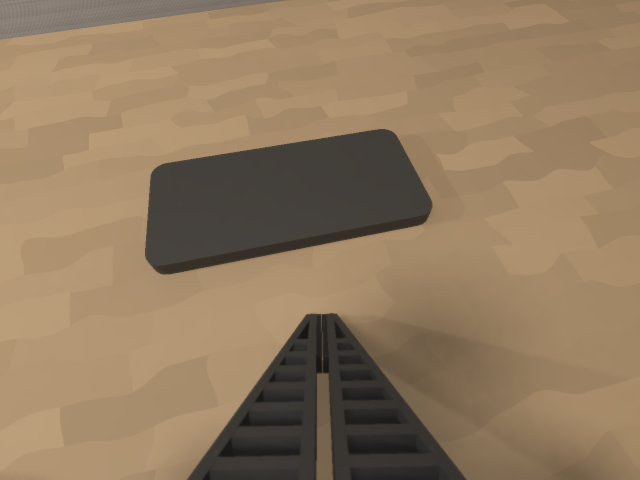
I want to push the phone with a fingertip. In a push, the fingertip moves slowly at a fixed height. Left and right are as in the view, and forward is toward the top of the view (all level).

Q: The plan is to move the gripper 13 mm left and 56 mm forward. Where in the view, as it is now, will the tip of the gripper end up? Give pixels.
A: (295, 211)

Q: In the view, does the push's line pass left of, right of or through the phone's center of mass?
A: Through it

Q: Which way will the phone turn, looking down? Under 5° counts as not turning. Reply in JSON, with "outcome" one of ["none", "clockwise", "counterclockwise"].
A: {"outcome": "none"}
